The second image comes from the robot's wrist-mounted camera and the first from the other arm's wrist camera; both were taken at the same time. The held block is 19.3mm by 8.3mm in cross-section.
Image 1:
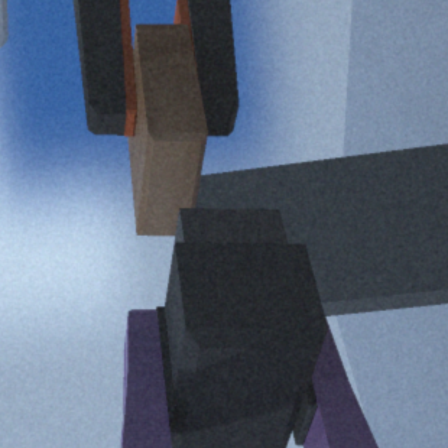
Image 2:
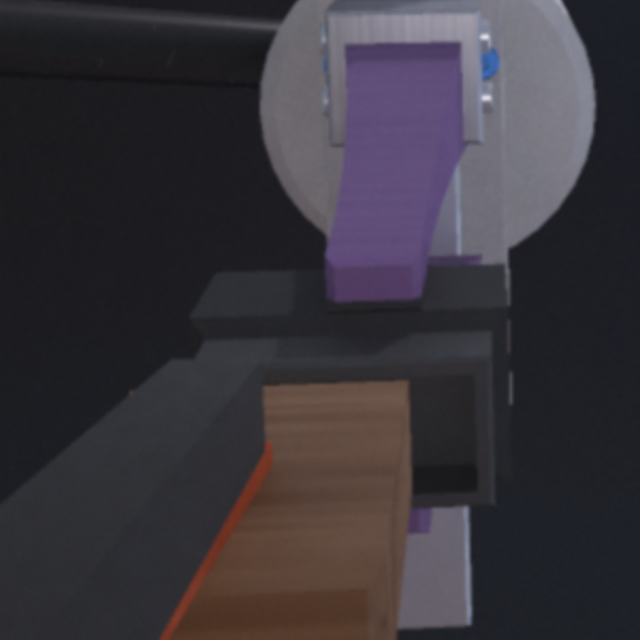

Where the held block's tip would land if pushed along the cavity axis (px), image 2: (295,375)

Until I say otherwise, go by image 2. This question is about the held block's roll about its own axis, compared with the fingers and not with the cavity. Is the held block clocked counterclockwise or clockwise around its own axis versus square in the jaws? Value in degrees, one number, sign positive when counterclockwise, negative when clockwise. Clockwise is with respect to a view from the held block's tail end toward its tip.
0.0

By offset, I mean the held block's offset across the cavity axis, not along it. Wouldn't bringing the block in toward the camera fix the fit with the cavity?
No

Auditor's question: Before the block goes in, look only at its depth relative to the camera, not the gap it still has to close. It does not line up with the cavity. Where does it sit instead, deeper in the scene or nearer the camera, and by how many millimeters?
Nearer the camera, 4.2 mm
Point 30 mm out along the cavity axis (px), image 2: (305,622)
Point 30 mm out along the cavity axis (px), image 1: (193,141)
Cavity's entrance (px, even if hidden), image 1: (215,272)
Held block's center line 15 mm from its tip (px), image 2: (243,528)

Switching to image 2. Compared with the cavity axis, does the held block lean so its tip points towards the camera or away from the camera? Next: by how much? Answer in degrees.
0.0°
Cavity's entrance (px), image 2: (345,438)
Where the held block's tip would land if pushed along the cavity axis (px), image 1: (179,252)
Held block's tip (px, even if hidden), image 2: (275,437)
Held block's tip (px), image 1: (170,190)
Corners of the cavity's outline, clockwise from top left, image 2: (209,384), (475,374), (477,491), (215,503)
